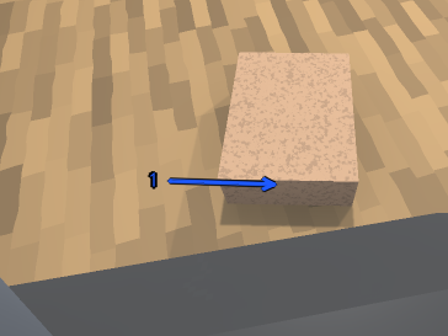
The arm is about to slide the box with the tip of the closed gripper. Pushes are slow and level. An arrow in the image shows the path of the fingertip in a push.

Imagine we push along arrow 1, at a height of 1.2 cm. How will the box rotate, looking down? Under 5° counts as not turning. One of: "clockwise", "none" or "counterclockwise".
counterclockwise
